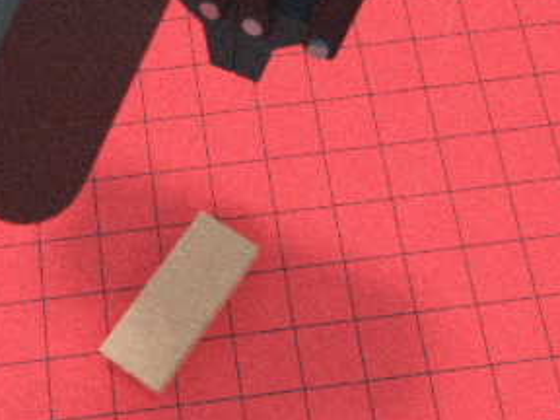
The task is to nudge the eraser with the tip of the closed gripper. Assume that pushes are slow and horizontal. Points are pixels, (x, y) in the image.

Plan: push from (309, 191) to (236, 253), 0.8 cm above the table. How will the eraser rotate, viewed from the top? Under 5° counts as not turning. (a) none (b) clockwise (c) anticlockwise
a
